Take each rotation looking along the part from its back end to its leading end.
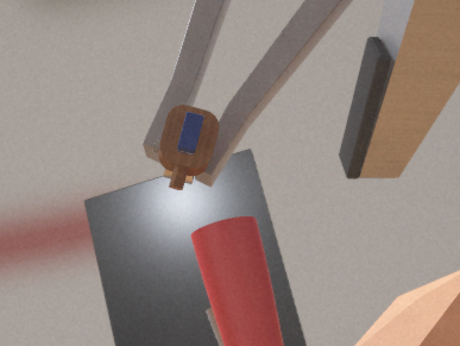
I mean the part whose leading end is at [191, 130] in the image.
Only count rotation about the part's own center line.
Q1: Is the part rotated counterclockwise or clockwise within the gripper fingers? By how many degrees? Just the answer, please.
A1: Clockwise, 13 degrees
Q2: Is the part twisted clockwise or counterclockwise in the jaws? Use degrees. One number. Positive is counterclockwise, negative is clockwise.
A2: -13
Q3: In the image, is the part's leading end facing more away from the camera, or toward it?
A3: Toward
